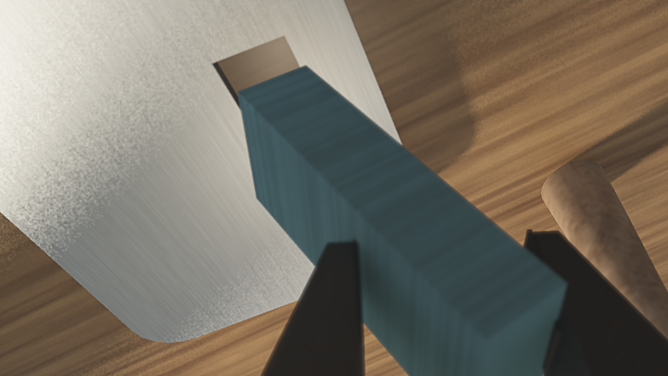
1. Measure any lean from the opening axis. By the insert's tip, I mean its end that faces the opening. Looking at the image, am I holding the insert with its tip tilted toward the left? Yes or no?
Yes

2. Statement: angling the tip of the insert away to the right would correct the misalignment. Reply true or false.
true

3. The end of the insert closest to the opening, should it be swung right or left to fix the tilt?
It should be swung right.

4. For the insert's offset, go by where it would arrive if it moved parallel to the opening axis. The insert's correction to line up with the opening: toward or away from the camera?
Away

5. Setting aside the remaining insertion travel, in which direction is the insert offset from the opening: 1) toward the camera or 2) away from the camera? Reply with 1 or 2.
1

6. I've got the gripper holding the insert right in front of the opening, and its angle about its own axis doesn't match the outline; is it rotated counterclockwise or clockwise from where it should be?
It's rotated 17.6° clockwise from where it should be.

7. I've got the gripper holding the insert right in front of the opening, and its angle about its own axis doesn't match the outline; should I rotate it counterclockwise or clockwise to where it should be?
Rotate it 17.6° counterclockwise.
